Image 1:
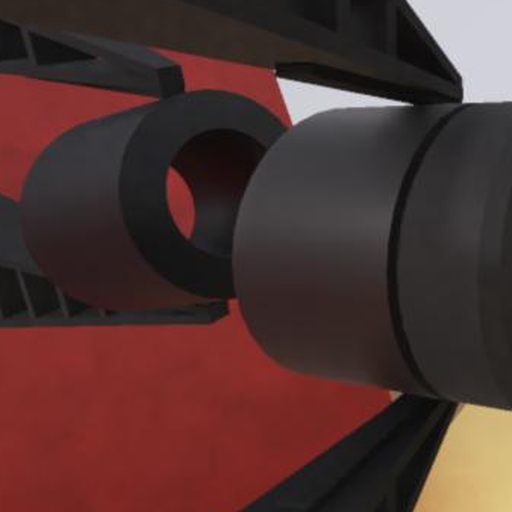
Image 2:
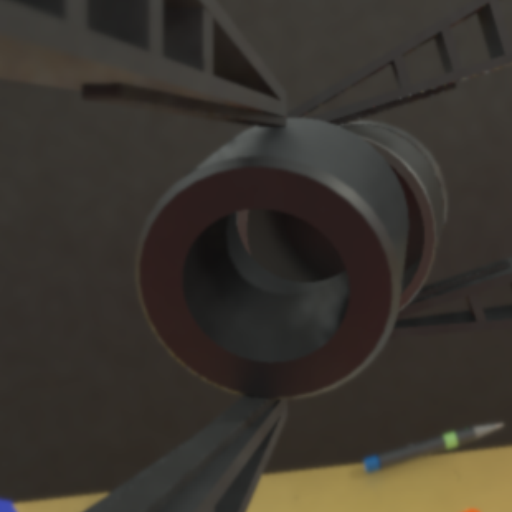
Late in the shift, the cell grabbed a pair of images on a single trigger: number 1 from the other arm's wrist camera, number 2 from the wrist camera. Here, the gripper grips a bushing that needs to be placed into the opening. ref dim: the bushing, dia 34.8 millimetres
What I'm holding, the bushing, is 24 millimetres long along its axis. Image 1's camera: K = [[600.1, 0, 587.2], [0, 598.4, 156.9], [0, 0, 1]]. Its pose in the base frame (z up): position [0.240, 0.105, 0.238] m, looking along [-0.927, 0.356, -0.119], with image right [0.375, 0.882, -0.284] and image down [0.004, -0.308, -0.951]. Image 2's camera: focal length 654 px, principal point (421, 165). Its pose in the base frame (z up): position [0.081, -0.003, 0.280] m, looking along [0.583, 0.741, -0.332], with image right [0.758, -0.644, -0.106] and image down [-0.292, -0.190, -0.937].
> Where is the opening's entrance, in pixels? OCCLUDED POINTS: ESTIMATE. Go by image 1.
(350, 238)

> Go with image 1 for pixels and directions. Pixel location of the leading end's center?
(232, 192)

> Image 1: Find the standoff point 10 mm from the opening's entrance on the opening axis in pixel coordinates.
(301, 235)

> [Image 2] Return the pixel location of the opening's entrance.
(334, 233)

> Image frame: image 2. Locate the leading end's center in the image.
(302, 222)

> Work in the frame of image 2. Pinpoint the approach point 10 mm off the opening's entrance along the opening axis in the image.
(322, 246)

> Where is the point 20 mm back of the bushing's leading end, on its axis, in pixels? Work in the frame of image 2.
(272, 275)

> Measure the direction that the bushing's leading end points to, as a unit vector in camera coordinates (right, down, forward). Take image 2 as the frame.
[0.03, -0.28, 0.96]

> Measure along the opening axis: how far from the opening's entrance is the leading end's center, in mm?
22.6 mm

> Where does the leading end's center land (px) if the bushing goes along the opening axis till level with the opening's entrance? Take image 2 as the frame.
(334, 198)

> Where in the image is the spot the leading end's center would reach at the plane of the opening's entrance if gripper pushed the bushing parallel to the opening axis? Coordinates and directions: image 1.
(339, 195)

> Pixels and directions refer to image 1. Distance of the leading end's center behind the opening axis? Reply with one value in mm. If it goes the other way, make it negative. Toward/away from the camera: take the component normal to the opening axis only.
-3.1

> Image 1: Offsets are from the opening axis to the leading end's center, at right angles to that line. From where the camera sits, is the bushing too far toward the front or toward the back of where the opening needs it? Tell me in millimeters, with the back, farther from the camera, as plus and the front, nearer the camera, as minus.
-3.1 mm

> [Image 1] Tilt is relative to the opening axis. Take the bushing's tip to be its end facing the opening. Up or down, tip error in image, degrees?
Up 9.7°

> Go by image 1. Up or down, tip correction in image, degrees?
Down 9.7°

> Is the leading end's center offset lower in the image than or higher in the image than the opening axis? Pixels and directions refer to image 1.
higher

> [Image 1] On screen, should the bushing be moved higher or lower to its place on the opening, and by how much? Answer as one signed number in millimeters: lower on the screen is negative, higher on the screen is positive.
-6.5 mm
